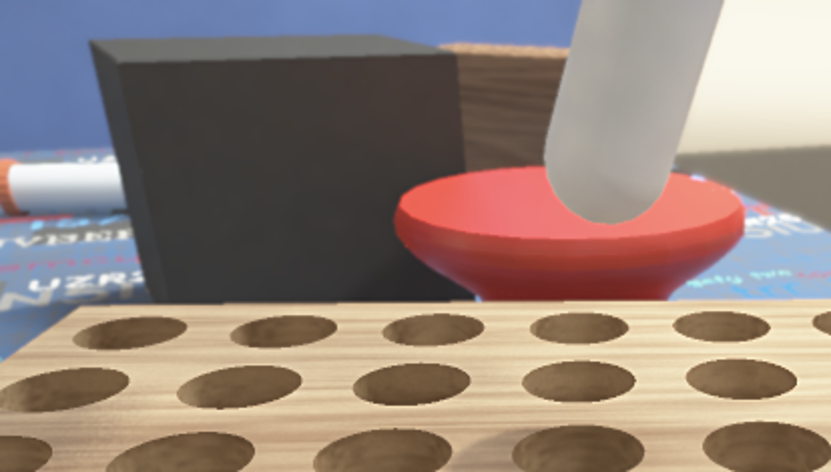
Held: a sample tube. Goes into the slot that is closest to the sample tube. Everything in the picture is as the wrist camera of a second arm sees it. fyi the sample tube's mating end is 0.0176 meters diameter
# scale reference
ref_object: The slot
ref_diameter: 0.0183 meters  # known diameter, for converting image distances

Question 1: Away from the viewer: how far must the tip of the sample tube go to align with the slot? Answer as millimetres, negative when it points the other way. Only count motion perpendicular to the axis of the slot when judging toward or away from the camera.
7.0
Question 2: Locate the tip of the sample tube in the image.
(590, 218)
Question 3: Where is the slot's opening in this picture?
(579, 380)
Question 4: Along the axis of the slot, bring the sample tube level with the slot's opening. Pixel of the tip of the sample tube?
(594, 397)
